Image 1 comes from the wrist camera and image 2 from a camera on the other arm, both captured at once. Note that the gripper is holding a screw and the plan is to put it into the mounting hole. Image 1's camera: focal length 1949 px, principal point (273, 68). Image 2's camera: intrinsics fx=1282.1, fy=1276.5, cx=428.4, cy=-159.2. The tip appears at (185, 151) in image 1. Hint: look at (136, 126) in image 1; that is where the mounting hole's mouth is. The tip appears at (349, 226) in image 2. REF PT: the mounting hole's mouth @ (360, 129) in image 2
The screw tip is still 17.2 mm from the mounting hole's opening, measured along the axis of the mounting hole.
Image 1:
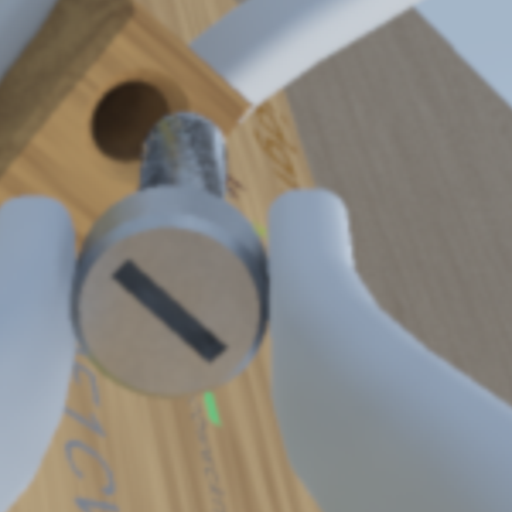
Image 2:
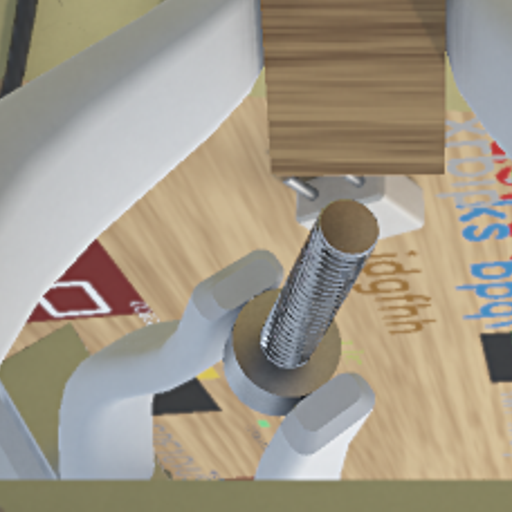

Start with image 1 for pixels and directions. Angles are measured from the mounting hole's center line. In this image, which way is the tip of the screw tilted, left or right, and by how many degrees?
Right, 26 degrees
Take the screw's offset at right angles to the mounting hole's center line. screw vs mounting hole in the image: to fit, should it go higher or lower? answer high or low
low
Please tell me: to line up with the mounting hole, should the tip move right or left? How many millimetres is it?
right, 1 mm
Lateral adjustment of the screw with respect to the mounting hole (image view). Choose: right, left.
Right
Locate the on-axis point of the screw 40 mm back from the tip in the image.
(172, 281)
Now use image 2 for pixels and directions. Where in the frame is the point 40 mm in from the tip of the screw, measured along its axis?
(285, 344)
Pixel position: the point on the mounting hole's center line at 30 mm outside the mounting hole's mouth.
(364, 288)
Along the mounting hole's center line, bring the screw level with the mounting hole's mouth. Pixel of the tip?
(346, 132)
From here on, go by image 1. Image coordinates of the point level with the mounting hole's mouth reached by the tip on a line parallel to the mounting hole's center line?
(129, 112)
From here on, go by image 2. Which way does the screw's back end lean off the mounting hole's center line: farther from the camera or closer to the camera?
farther
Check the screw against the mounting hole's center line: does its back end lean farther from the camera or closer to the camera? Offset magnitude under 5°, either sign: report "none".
farther
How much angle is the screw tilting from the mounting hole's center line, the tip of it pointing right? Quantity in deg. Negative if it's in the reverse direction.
+17
